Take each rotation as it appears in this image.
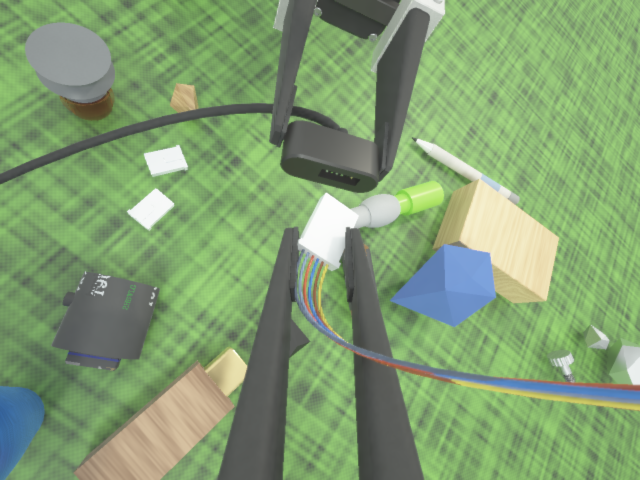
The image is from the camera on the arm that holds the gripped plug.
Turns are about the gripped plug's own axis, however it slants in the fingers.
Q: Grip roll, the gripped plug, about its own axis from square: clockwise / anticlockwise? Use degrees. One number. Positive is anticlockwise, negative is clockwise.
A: -29

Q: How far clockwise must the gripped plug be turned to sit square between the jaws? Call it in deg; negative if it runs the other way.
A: -29

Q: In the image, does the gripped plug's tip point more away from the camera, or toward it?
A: away
